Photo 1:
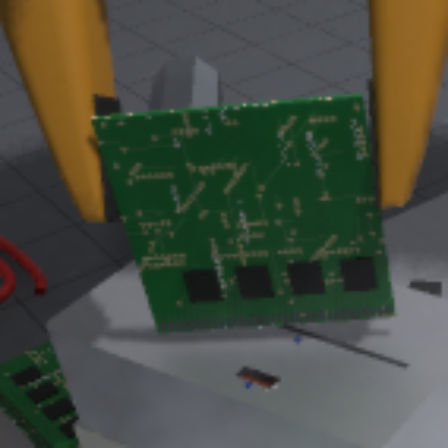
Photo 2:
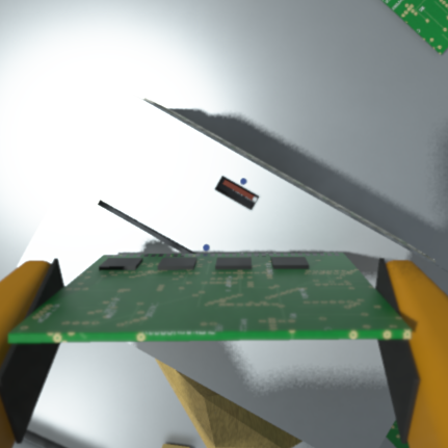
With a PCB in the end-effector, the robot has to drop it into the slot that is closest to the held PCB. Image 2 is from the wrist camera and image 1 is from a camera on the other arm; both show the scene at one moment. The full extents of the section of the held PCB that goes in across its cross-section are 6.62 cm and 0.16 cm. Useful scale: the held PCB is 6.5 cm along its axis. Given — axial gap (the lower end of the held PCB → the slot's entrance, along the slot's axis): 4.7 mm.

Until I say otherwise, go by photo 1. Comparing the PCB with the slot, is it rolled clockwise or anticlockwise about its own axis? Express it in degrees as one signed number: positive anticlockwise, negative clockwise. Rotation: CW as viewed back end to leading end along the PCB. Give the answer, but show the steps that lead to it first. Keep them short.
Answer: Across its leading end, its midline runs from (163, 332) to (391, 316)
Matched to the slot, that would run from (189, 299) to (372, 351)
So it's rolled about 29° anticlockwise
Answer: 29
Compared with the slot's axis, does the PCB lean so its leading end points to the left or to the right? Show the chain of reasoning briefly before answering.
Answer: Leading end at (276, 324)
50 mm back along its center line: (238, 160)
If it were straight, that would be at (246, 162)
The difference has a component of 7.5 px to the left
At about 4.1 px/mm, that's 7.5 / 4.1 = 1.8 mm
Its back end leans asin(1.8 / 50) = 2° that way, so its leading end points to the right
Answer: right
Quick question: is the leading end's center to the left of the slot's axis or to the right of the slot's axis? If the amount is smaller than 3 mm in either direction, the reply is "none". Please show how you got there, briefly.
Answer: Leading end at (276, 324), slot at (306, 333)
Gap along the axis ≈ 4.7 mm
Pushed straight in, it lands at (279, 337)
Its miss has a component of 27.2 px to the left
Scale that way ≈ 3.63 px/mm
Offset = 27.2 / 3.63 = 7.5 mm
Answer: left
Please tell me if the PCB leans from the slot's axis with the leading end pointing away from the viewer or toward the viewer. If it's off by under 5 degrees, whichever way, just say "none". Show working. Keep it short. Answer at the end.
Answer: If it were straight, the PCB would be seen about 55° from end-on
It's seen about 57° from end-on
Its back end leans 57 - 55 = 2° away from the viewer, so its leading end points toward the viewer
Answer: none
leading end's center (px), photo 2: (224, 256)
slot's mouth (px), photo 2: (199, 258)
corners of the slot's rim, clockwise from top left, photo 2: (102, 200), (300, 311), (296, 317), (99, 206)
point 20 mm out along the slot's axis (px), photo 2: (190, 273)
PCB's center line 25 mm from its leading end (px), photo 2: (220, 278)
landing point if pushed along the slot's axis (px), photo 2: (225, 253)
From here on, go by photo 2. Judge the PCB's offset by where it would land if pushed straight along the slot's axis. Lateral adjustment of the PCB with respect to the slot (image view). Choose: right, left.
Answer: Left
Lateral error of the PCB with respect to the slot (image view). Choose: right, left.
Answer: Right
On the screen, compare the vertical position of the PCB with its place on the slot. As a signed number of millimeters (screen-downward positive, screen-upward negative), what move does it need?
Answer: +1.7 mm
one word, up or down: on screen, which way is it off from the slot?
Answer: up
